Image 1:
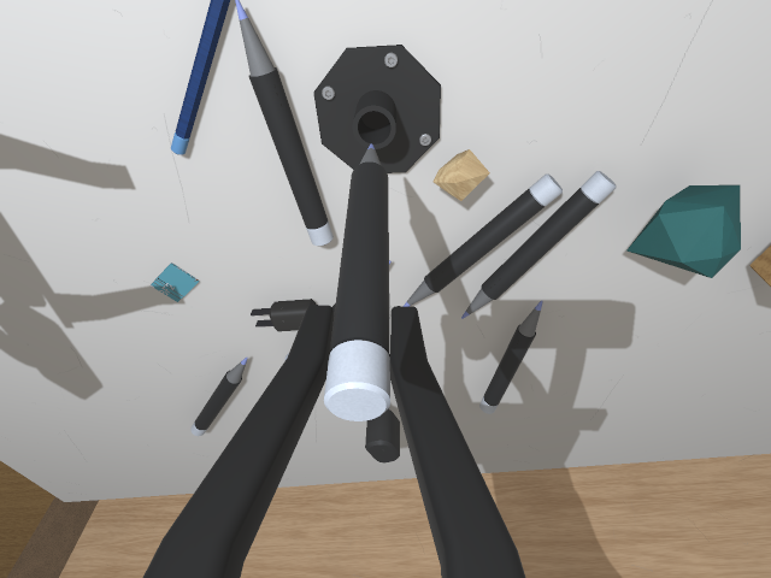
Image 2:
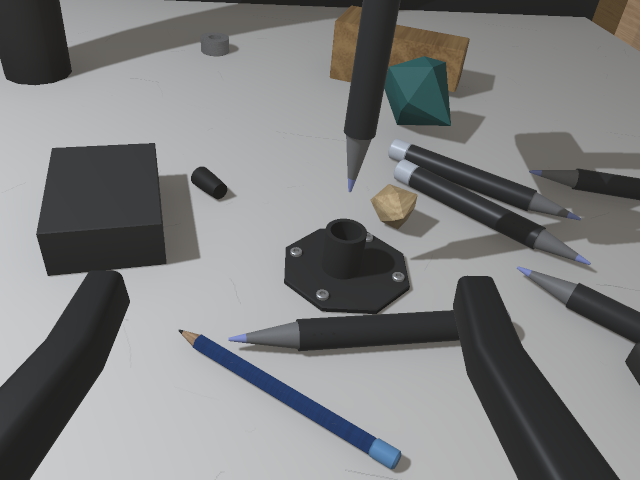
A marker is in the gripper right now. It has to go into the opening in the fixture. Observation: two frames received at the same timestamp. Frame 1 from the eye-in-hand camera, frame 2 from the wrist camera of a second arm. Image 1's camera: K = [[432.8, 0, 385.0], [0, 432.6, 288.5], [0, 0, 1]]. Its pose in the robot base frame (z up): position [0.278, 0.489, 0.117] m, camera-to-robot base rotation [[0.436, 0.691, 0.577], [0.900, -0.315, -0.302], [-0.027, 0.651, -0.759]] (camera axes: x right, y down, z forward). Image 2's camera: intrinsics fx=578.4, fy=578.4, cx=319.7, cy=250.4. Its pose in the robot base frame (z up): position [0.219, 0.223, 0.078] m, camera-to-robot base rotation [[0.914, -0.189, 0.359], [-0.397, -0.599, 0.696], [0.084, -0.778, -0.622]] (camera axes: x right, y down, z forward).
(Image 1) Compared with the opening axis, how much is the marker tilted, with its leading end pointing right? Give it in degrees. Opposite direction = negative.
-2

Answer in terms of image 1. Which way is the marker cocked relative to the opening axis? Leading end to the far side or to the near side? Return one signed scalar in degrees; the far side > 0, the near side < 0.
-1

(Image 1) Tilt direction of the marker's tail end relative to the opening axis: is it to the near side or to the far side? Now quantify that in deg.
far side, 1°
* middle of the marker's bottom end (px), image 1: (371, 145)
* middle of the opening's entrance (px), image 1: (374, 128)
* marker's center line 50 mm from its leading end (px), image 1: (368, 200)
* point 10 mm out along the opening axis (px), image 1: (373, 135)
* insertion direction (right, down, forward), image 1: [0.03, -0.65, 0.76]
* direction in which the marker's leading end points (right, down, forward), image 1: [0.00, -0.67, 0.74]
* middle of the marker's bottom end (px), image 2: (349, 191)
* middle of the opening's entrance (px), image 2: (346, 230)
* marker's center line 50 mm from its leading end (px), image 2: (365, 99)
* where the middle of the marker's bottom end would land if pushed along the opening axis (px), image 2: (344, 230)
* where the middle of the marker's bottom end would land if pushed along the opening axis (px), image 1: (374, 126)
